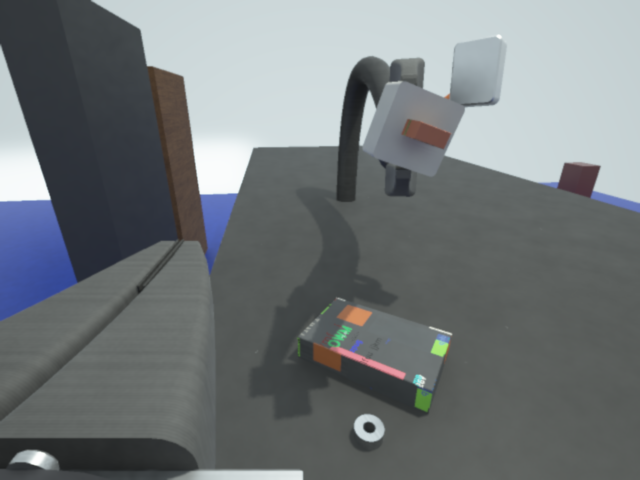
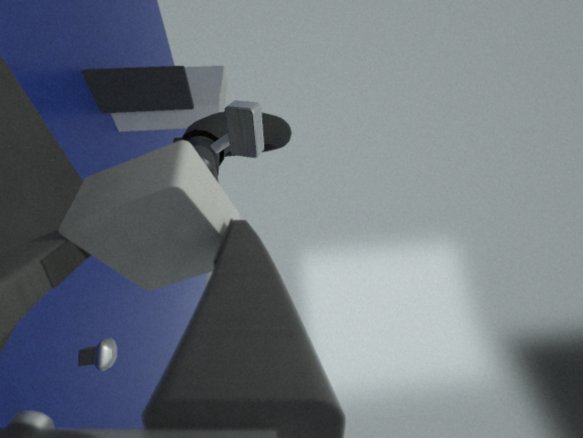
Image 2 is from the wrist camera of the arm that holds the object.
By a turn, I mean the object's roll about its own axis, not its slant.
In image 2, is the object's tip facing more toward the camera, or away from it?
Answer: away
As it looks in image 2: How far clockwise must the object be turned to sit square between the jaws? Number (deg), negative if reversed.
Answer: 19
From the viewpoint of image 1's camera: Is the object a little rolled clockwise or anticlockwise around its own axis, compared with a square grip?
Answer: clockwise
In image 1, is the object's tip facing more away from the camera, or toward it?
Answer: toward
